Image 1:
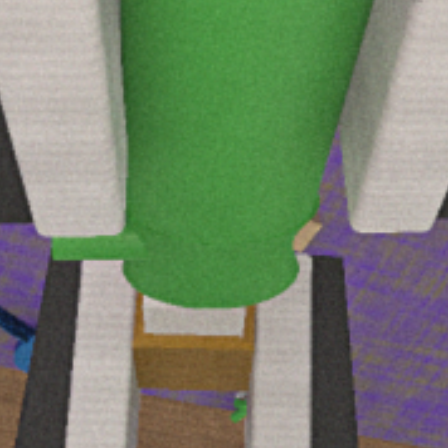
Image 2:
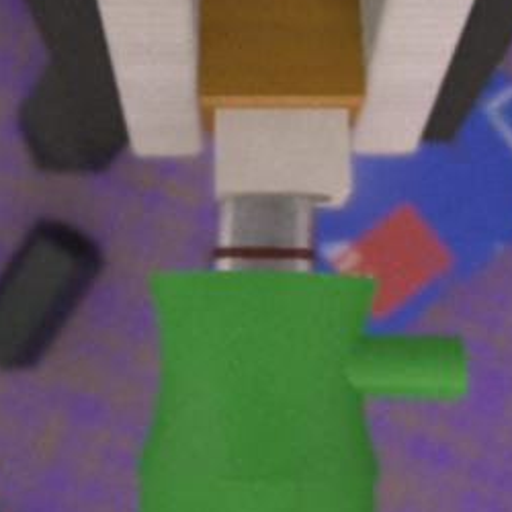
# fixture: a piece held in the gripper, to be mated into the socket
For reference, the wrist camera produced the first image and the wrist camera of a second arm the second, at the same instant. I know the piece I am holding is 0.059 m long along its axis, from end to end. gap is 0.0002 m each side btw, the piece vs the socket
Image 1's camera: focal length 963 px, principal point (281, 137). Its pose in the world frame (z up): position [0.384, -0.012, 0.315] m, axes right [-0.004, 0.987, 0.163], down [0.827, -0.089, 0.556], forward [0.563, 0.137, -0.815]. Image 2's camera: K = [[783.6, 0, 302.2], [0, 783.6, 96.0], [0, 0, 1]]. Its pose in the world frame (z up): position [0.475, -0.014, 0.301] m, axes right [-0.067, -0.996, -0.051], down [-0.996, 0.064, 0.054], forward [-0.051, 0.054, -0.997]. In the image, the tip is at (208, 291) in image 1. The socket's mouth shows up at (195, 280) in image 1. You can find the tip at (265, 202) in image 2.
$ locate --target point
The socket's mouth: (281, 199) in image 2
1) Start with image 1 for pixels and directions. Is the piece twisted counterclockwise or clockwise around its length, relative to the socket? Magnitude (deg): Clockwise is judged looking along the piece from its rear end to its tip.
3° counterclockwise
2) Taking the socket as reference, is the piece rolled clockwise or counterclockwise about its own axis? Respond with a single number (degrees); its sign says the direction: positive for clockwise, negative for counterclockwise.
-3
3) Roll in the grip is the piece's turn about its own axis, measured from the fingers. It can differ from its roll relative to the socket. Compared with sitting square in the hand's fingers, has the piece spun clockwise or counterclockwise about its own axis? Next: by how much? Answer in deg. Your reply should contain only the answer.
0°
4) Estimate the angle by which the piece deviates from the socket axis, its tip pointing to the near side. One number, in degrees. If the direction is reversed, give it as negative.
0
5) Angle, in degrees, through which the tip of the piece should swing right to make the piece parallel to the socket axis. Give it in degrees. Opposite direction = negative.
+2
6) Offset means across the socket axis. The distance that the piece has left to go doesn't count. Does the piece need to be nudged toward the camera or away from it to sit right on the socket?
Away from it
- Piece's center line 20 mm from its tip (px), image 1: (219, 207)
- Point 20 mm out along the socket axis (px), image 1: (196, 194)
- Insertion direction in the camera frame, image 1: [-0.08, 0.56, 0.82]
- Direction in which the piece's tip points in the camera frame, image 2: [0.01, -0.94, 0.33]
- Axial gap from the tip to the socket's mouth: 1 mm
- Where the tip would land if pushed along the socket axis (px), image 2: (265, 196)
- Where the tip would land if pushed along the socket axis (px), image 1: (208, 293)
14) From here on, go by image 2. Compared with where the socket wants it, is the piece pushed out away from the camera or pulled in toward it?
Pulled in
